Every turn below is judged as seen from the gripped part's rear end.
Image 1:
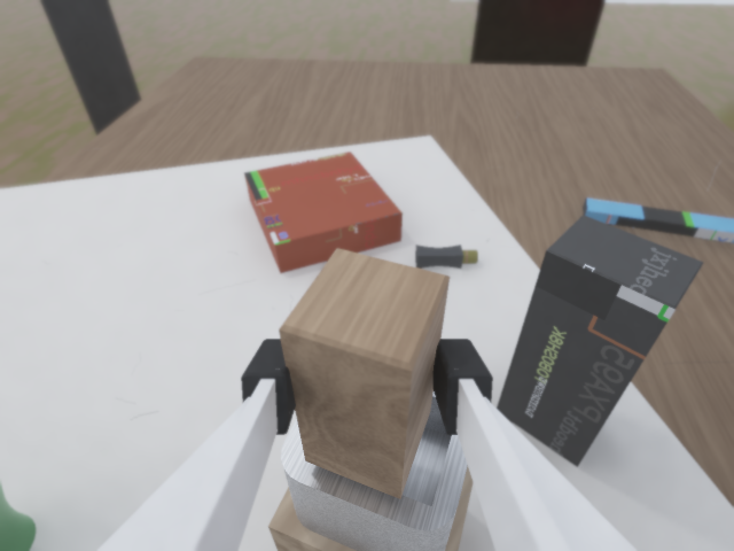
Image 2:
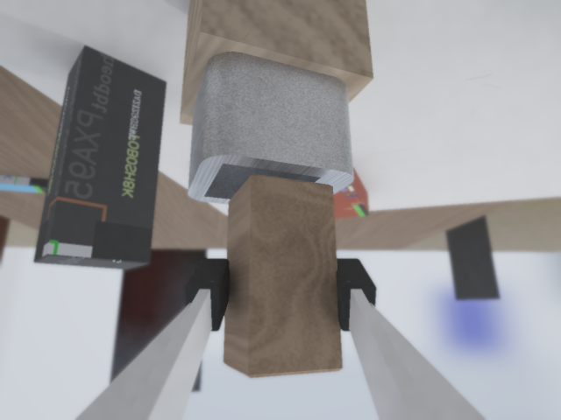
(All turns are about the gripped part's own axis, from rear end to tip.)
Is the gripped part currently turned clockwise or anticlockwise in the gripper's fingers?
Clockwise

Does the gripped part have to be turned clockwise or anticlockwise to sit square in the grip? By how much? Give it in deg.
Anticlockwise, 22°
